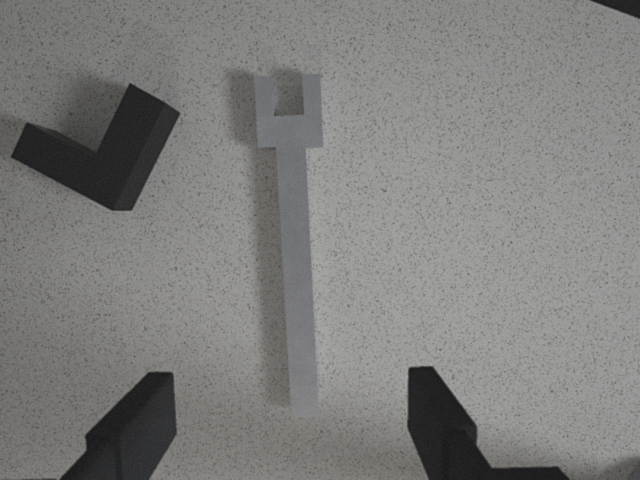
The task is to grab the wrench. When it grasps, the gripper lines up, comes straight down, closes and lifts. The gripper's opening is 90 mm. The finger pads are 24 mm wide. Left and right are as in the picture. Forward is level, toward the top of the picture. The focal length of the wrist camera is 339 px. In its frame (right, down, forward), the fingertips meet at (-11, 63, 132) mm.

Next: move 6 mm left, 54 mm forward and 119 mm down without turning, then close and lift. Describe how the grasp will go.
The fingers miss it, and close on air.
